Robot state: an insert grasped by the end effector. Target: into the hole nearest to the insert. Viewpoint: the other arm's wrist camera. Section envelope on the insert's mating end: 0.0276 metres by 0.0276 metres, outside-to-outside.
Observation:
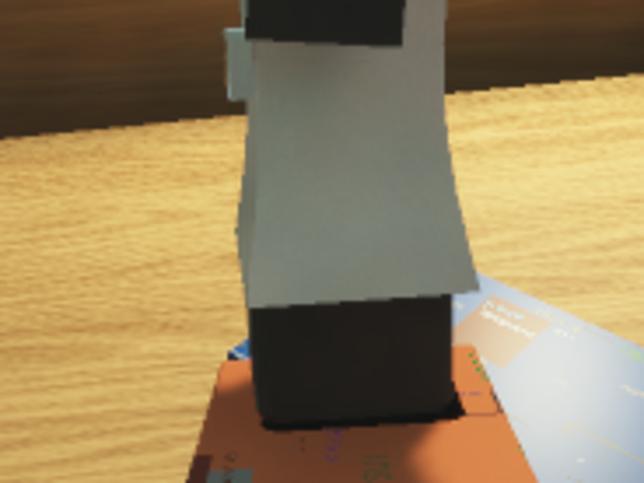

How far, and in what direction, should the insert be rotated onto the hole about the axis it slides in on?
6 degrees clockwise
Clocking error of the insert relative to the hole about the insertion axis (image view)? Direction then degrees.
CCW 6 deg
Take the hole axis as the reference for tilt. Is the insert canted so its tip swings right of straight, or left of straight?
Left
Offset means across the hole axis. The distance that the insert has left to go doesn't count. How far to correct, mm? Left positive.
-2 mm
